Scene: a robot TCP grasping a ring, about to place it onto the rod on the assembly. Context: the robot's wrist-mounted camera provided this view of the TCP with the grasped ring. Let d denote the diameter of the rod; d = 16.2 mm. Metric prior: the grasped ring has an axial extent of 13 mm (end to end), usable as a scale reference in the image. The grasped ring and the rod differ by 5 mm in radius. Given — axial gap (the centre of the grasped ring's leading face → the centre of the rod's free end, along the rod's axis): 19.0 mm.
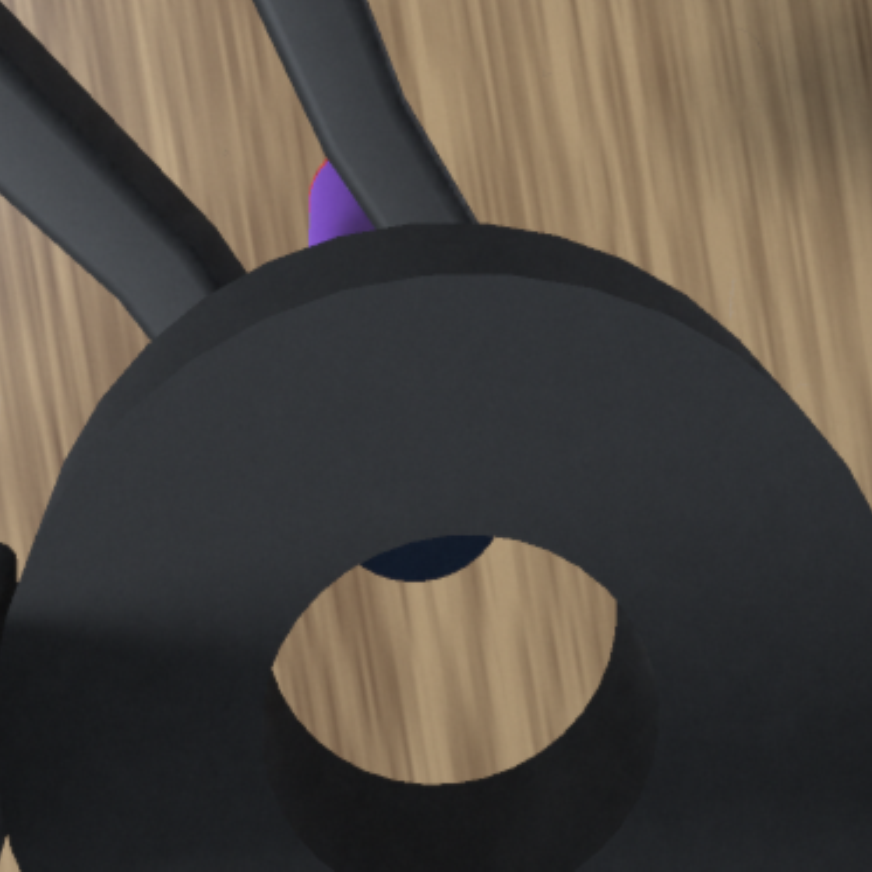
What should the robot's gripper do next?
It's lined up and straight, so guide it straight on.
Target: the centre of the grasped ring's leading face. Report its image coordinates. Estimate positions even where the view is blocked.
[441, 620]
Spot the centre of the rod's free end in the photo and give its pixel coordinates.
[415, 493]
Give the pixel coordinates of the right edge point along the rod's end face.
[507, 477]
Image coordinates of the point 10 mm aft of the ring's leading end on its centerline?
[455, 696]
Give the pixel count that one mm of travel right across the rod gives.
11.5
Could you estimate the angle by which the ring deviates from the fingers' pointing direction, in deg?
0 degrees
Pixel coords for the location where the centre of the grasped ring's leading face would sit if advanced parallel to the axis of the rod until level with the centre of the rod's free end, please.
[423, 511]
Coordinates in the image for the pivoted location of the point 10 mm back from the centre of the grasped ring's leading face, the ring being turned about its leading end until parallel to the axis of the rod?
[454, 693]
